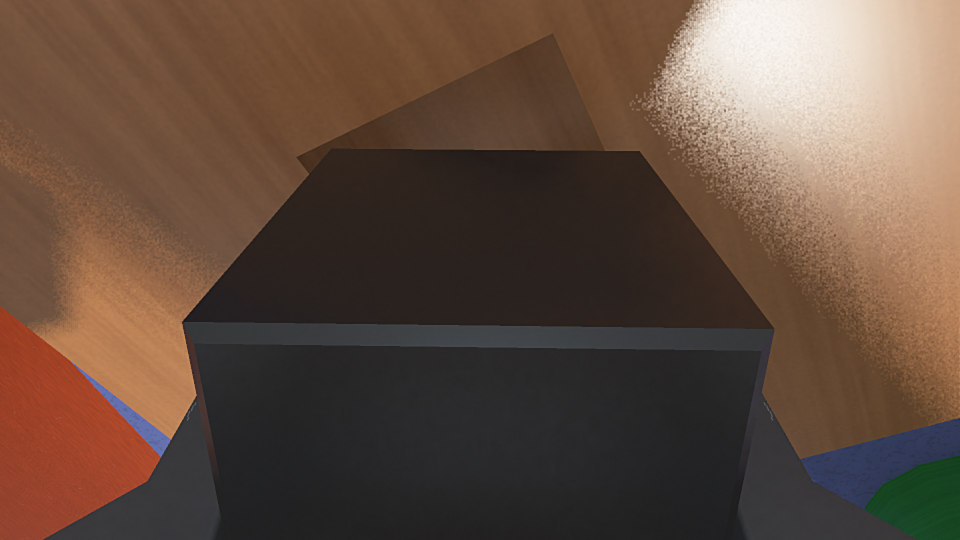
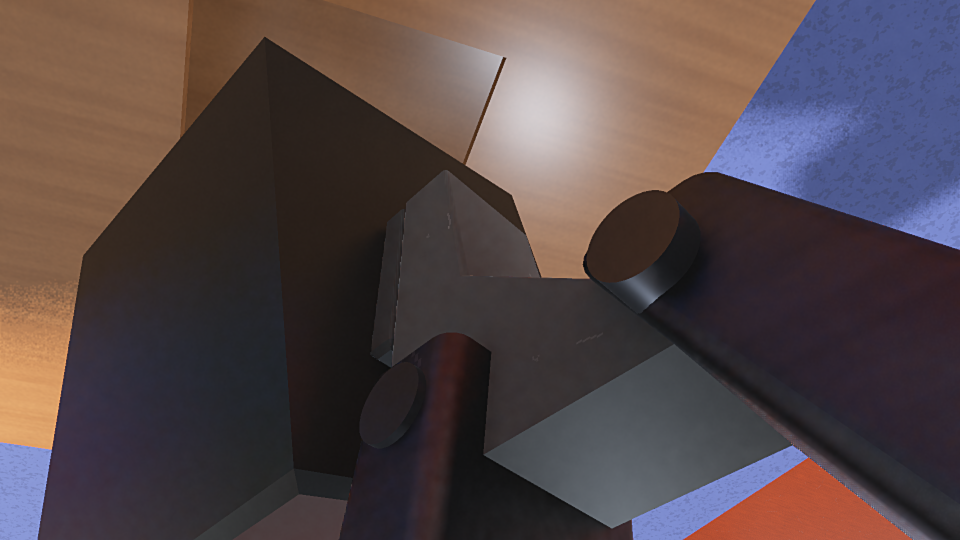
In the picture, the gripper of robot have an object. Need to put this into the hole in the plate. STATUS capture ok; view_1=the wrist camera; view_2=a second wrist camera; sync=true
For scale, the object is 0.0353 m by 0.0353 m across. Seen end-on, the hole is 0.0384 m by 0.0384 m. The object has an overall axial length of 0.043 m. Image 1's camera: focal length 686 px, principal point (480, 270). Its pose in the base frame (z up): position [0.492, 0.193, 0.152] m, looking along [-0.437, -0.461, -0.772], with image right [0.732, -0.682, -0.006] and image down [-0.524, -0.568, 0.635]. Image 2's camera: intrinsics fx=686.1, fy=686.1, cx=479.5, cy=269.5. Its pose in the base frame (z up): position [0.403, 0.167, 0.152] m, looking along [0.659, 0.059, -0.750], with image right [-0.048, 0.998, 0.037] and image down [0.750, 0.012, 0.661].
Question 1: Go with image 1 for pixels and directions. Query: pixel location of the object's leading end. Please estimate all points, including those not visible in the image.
(484, 285)
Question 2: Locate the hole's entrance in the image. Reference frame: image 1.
(482, 208)
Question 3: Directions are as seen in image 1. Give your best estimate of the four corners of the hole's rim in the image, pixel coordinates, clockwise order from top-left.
(296, 157), (553, 33), (651, 254), (432, 334)
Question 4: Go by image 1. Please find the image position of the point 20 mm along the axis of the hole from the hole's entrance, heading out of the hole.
(482, 300)
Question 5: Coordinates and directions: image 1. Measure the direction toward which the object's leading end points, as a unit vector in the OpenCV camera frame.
[0.02, -0.41, 0.91]
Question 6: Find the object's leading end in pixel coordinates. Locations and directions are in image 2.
(307, 218)
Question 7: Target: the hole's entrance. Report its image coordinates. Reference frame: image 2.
(328, 143)
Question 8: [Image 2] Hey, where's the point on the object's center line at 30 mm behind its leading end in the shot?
(332, 450)
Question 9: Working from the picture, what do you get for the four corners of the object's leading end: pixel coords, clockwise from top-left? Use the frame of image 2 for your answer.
(267, 43), (499, 191), (333, 328), (96, 247)
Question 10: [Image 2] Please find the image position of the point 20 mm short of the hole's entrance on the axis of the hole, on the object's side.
(305, 233)
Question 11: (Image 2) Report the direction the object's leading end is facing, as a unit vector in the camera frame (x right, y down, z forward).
[-0.23, -0.77, 0.60]
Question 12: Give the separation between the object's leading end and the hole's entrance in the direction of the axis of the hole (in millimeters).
17.0 mm
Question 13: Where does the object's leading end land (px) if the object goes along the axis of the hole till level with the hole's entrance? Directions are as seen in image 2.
(326, 143)
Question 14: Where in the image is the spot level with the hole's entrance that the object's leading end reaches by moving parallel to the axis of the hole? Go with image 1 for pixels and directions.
(484, 209)
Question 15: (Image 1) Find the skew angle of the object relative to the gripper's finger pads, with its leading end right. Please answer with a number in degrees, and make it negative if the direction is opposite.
1
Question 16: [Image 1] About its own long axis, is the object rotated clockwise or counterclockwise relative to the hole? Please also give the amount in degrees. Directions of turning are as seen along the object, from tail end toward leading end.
Clockwise, 27°
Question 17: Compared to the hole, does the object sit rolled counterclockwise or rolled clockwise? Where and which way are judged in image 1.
Clockwise
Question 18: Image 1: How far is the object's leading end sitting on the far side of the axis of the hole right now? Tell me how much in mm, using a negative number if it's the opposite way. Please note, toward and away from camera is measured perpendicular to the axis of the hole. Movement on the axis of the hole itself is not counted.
0.1
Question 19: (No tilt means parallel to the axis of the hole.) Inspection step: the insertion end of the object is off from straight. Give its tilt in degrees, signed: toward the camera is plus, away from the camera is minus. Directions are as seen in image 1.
-15°
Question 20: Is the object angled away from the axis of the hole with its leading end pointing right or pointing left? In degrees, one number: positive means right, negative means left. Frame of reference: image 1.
1
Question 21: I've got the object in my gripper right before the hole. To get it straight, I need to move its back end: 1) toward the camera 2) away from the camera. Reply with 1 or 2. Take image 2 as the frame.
1
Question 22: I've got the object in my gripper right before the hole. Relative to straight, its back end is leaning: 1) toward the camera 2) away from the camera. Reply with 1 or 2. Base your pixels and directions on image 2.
2
